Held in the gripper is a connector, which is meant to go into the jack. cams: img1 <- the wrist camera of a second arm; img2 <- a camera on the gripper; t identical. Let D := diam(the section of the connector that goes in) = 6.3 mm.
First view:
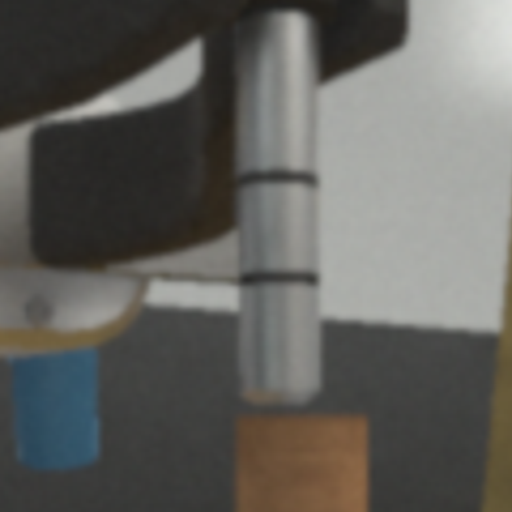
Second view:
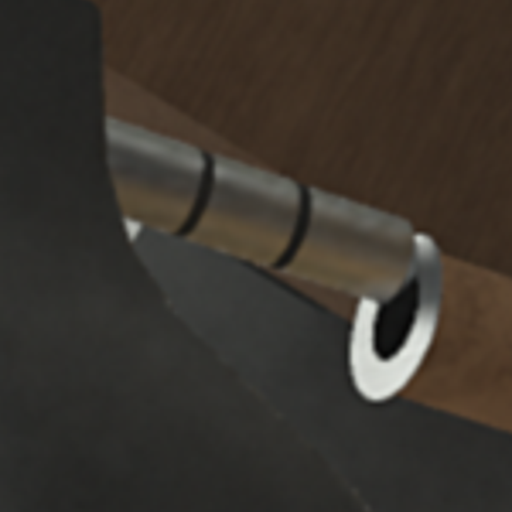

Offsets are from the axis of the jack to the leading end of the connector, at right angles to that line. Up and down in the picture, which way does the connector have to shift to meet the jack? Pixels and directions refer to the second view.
Down
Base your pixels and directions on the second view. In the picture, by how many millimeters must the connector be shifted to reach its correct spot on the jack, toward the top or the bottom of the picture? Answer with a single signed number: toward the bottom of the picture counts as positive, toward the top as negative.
+3.6 mm
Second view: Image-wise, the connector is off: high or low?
High
